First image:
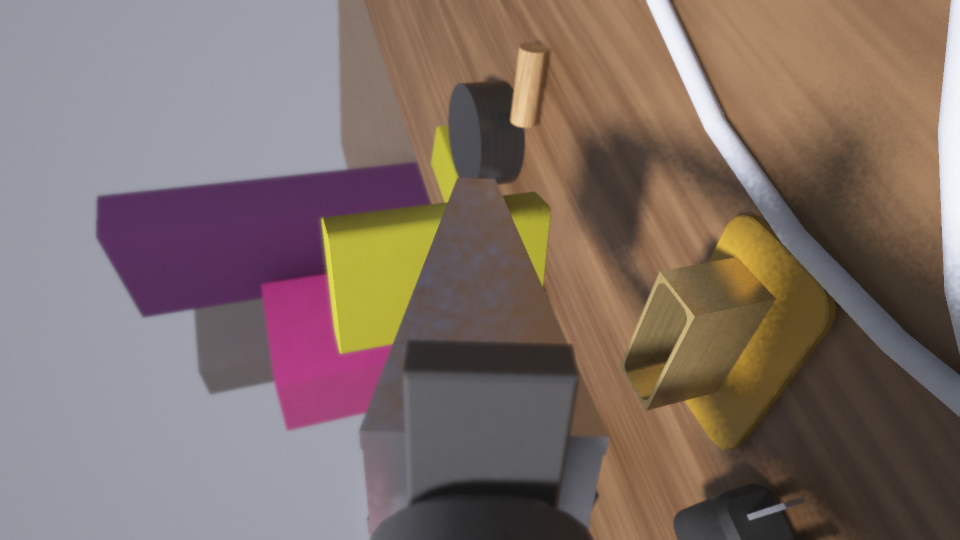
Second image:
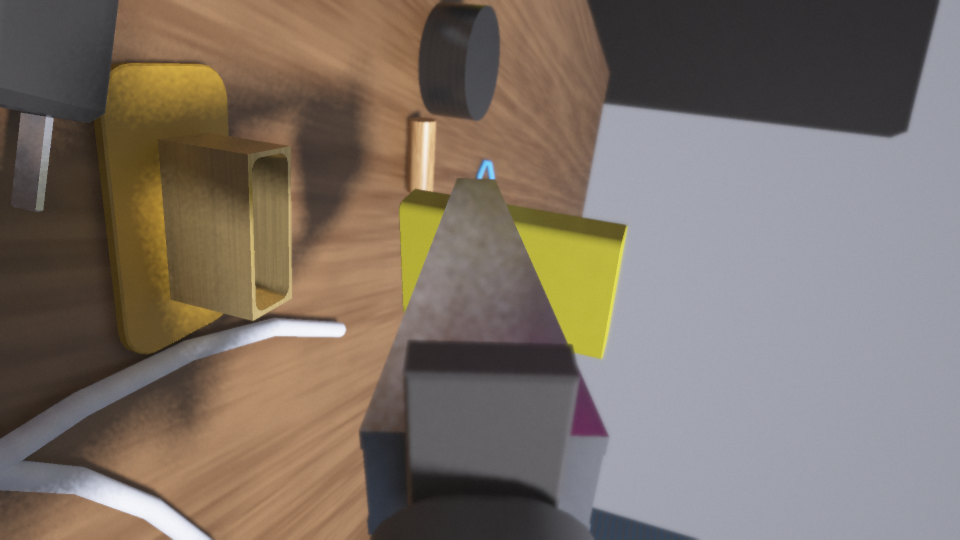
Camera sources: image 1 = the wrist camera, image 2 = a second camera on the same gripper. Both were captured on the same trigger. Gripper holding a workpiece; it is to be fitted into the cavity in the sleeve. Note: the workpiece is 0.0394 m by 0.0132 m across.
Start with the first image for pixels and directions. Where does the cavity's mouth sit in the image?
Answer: [652, 344]
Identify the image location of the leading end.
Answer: [536, 255]
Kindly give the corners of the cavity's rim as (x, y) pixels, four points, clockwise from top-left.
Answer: [660, 277], [690, 316], [645, 404], [622, 367]
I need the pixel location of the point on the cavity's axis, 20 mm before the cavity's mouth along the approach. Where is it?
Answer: [592, 358]
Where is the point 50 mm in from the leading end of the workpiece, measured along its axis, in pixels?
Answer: [375, 281]
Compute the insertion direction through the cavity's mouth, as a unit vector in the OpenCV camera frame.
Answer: [0.94, -0.15, 0.29]
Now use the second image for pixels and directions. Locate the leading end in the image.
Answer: [409, 253]
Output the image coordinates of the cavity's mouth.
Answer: [271, 233]
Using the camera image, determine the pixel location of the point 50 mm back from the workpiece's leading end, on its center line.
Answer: [570, 285]
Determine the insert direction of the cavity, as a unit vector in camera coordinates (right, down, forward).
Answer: [-0.94, -0.19, 0.27]
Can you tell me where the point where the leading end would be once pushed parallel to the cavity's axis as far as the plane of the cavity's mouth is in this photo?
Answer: [338, 238]
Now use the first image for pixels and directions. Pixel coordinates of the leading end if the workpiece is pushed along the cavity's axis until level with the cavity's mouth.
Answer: [607, 244]
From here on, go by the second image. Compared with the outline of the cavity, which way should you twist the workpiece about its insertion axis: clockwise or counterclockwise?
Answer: Twist it clockwise.
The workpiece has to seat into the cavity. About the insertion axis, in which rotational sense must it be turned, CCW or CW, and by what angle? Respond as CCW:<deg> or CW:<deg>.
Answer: CW:12
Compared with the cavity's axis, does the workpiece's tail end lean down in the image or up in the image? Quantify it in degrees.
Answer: 0 degrees
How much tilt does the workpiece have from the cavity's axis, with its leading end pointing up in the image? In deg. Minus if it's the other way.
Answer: 0
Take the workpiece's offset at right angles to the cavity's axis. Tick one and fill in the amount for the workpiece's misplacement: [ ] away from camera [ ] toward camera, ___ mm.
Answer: Away from camera, 35.2 mm
